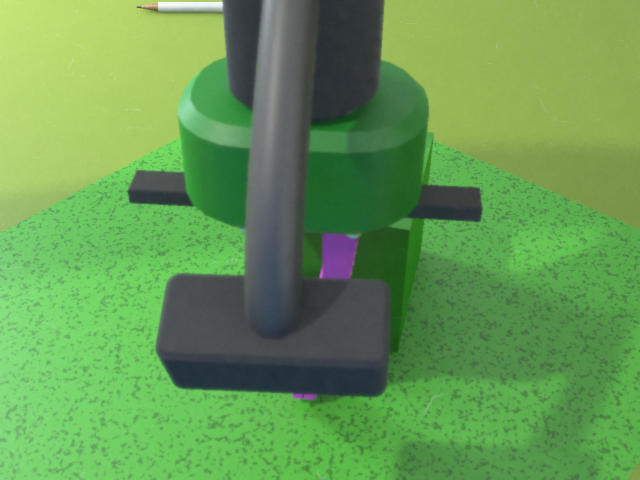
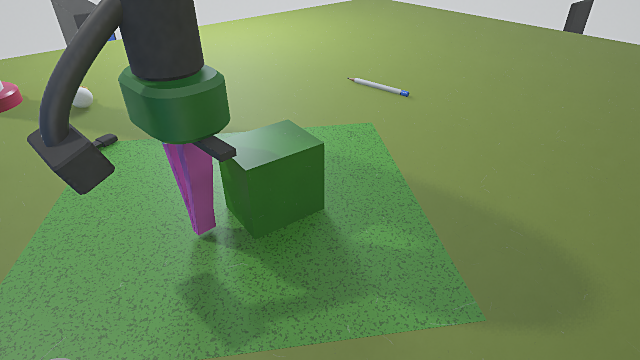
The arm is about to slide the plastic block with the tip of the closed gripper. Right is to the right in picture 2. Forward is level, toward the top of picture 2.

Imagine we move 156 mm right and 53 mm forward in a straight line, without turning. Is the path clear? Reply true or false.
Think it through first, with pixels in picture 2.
Path of the gripper's tip: [204, 228] to [384, 189]
Height above the table: 4 mm to 4 mm
After 18 mm, a finger hits the plastic block at [236, 161].
Answer: false
